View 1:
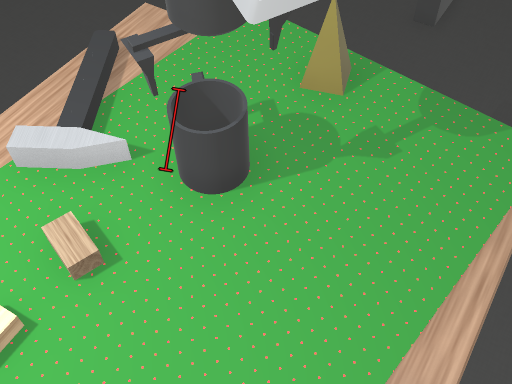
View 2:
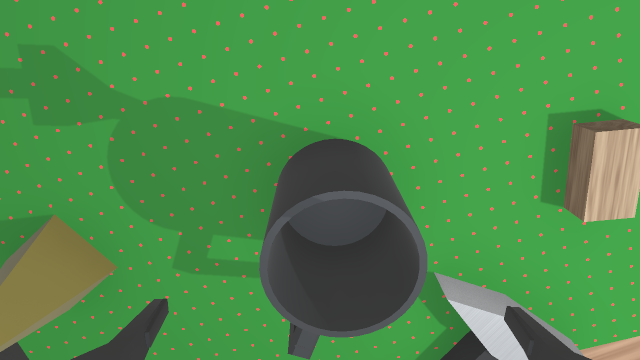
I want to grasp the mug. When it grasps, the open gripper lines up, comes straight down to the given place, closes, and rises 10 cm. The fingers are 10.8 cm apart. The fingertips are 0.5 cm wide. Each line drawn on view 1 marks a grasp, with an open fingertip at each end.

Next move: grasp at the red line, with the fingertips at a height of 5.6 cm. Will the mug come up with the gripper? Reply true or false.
false

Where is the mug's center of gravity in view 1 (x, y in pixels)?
[210, 137]
